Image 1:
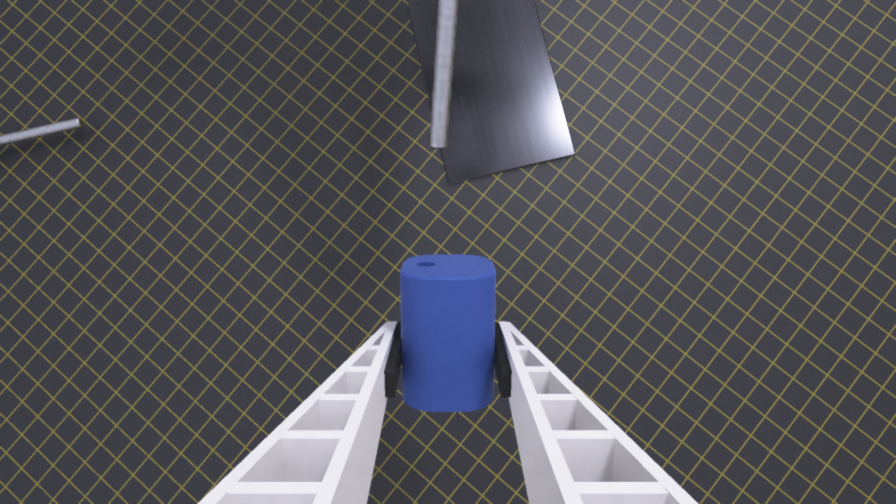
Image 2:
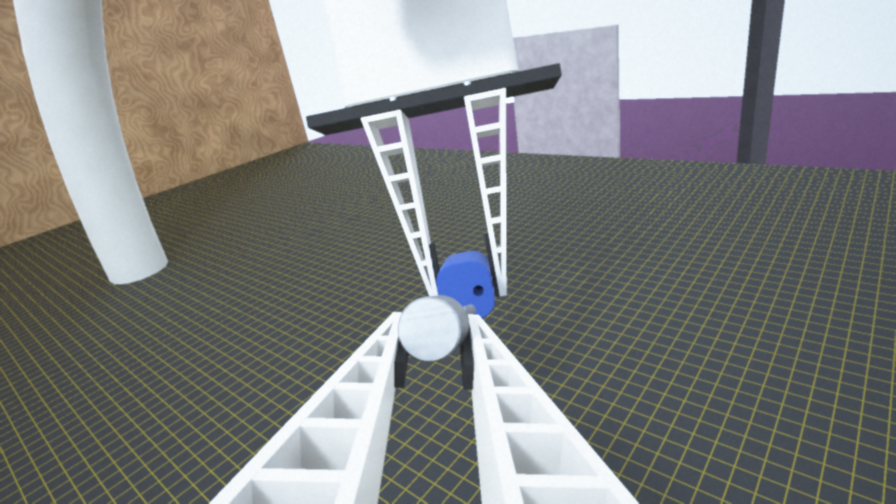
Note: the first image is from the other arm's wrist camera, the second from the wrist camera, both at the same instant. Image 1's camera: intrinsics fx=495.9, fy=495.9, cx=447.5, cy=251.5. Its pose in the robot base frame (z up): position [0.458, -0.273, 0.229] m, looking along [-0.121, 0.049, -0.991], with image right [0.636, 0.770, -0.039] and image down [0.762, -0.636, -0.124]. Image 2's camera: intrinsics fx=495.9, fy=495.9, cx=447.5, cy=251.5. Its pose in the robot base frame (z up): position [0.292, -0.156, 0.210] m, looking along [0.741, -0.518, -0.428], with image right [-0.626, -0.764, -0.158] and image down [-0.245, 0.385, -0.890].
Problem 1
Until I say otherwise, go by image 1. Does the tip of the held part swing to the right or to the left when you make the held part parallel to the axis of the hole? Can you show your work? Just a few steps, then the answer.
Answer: Tip at (437, 147)
30 mm back along its center line: (447, 16)
If it were straight, that would be at (437, 19)
The difference has a component of 9.5 px to the right
At about 4.26 px/mm, that's 9.5 / 4.26 = 2.2 mm
Its tail end leans asin(2.2 / 30) = 4° that way, so its tip points to the left
Answer: Right

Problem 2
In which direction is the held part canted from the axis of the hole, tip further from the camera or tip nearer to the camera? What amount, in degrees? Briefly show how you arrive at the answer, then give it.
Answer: If it were straight, the held part would be seen about 90° from end-on
It's seen about 79° from end-on
Its tail end leans 90 - 79 = 11° nearer to the camera, so its tip points further from the camera
Answer: Further, 11°

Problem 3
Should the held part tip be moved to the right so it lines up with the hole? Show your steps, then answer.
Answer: Tip at (437, 147), hole at (426, 264)
Gap along the axis ≈ 30.1 mm
Pushed straight in, it lands at (438, 263)
Its miss has a component of 12.1 px to the right
Scale that way ≈ 3.79 px/mm
Offset = 12.1 / 3.79 = 3.2 mm
Answer: No
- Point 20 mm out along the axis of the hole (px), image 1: (425, 187)
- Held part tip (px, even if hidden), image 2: (470, 310)
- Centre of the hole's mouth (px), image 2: (478, 290)
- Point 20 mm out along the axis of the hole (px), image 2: (478, 300)
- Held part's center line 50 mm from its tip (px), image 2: (445, 321)
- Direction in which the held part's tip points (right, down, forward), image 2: [0.18, 0.05, 0.98]
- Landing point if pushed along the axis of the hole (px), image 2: (471, 293)
